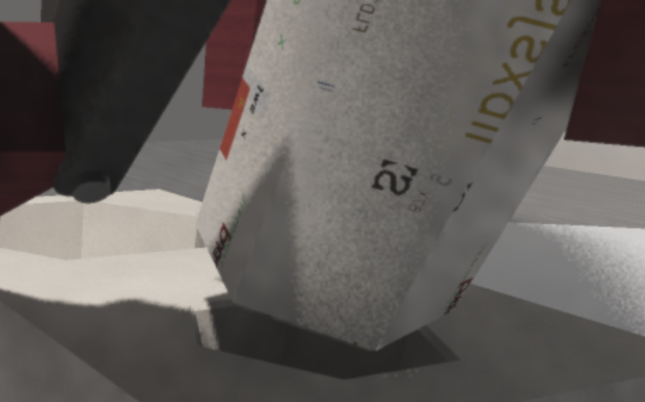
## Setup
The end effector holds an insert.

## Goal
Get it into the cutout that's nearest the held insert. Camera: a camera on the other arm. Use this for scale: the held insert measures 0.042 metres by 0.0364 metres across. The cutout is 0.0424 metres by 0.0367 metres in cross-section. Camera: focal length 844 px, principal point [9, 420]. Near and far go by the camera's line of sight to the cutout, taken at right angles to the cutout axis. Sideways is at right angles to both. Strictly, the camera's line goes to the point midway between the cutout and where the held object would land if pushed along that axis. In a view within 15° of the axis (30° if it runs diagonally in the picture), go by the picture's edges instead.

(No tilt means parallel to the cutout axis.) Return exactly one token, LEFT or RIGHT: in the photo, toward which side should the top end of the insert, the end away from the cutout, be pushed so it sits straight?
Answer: LEFT
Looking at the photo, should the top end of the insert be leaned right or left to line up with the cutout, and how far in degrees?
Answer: Left, 13°
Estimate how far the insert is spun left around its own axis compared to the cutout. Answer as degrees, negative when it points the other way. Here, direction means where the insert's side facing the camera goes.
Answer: -15
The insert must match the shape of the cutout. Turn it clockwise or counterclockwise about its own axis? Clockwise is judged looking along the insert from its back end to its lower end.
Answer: Clockwise
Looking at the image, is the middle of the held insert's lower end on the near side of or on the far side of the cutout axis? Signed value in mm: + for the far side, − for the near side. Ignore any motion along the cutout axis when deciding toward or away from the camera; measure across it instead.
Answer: 0.8
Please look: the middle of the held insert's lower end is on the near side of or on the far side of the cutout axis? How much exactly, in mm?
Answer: Far side, 0.8 mm
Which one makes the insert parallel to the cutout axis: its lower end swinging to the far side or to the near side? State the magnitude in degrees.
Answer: Near side, 17°
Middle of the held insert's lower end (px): [317, 272]
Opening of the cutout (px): [313, 329]
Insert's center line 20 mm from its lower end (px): [370, 157]
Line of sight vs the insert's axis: 61°
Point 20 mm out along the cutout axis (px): [334, 206]
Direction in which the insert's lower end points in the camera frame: [-0.12, 0.70, 0.70]
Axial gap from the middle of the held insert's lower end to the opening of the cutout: 9.4 mm
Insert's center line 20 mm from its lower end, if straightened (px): [339, 141]
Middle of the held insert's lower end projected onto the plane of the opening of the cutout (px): [308, 327]
